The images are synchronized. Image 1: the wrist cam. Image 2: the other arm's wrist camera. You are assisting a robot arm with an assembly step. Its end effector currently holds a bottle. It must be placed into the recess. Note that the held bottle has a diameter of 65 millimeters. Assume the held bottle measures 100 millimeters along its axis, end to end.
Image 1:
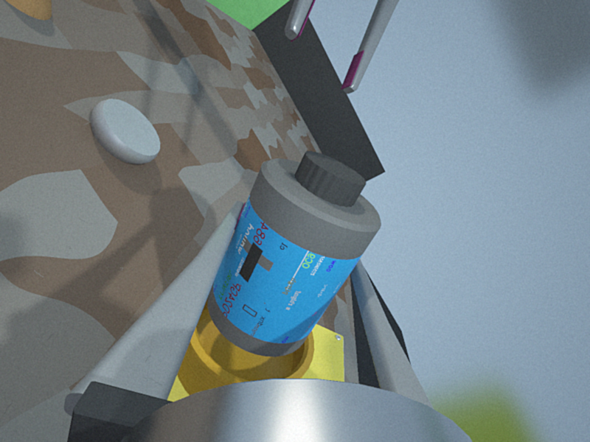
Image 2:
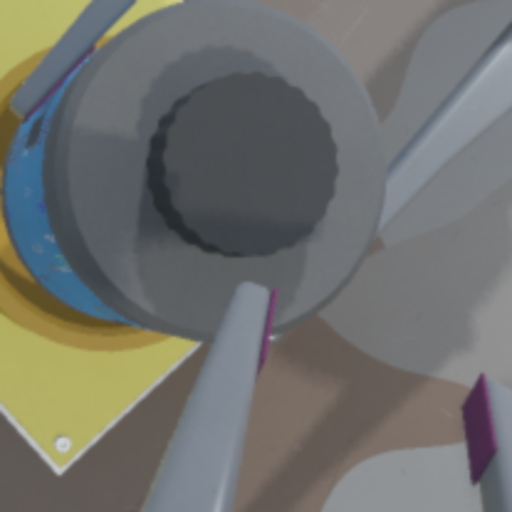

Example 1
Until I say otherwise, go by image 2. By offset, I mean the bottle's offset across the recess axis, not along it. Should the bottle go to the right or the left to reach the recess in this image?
The left
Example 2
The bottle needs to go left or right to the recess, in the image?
Left
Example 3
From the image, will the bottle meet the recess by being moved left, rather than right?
Yes
